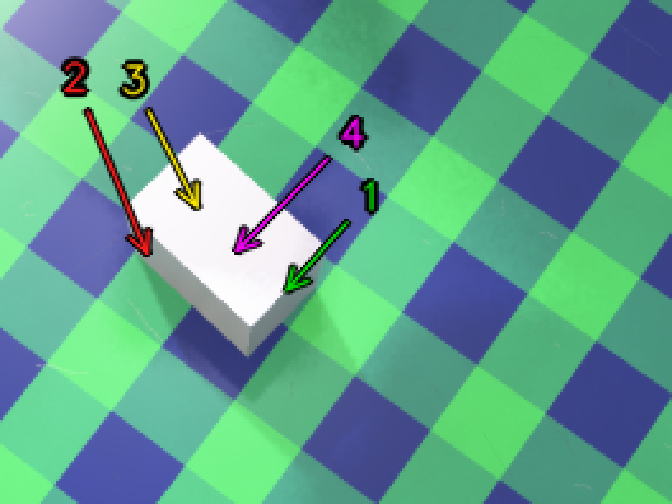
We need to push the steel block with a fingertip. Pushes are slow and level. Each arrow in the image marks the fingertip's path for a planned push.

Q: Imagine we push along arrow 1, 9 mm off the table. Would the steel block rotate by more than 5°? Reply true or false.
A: true
